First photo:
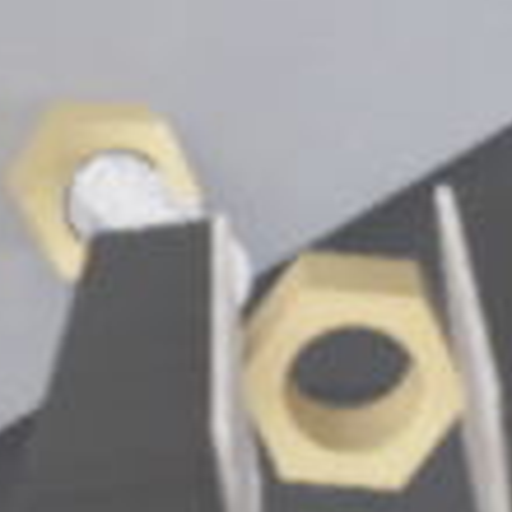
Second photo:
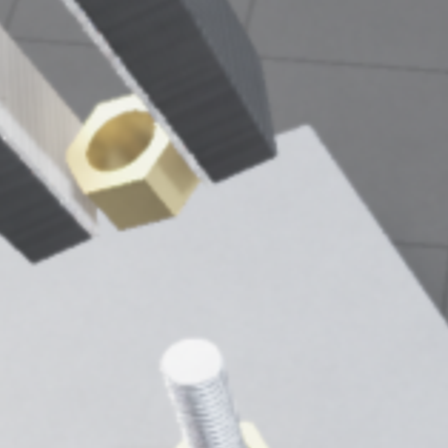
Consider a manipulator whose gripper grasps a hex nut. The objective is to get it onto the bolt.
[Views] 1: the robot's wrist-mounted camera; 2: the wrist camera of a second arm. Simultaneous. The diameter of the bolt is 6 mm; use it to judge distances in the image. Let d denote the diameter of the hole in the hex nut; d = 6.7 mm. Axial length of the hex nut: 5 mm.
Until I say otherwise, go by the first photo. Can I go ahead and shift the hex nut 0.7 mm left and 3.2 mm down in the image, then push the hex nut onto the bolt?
No. Swing the hex nut's tail end 20.2° right, pivoting on its leading end. Then make that move, and guide it straight on.
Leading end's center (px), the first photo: (347, 346)
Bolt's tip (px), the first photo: (202, 283)
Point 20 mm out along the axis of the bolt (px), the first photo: (341, 415)
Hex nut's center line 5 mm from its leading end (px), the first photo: (352, 388)
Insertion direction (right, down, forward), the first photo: [-0.40, -0.17, 0.90]
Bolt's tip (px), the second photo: (191, 361)
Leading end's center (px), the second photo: (155, 183)
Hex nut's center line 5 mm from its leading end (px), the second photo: (121, 141)
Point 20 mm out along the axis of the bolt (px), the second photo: (144, 203)
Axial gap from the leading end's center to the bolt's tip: 19.2 mm
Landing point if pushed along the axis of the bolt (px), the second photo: (199, 335)
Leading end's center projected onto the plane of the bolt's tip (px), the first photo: (213, 227)
